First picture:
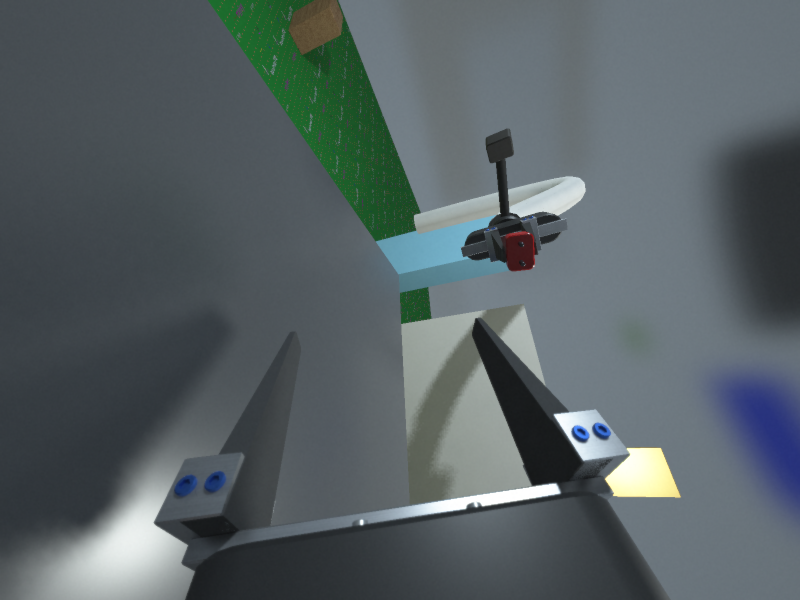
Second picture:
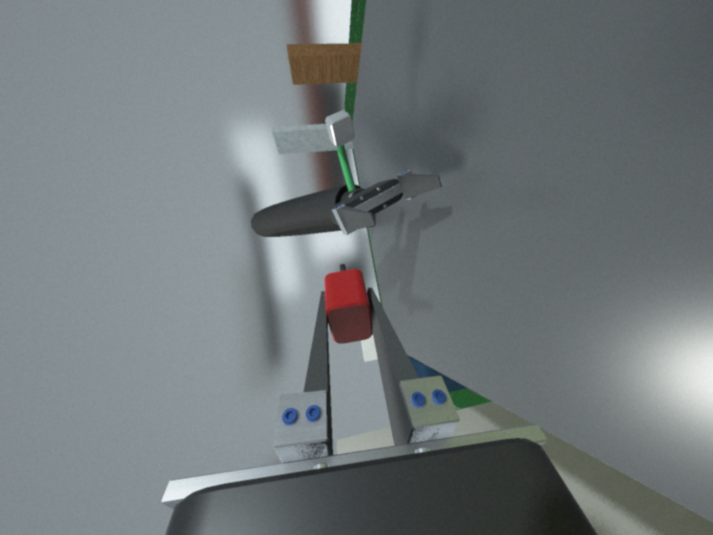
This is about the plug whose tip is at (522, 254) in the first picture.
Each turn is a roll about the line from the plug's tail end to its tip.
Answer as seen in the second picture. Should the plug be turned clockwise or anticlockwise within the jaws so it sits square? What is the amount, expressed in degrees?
7 degrees clockwise

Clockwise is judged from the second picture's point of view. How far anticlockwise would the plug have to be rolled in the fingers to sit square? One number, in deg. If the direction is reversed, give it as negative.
-7

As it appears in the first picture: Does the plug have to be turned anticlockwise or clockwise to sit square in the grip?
Anticlockwise
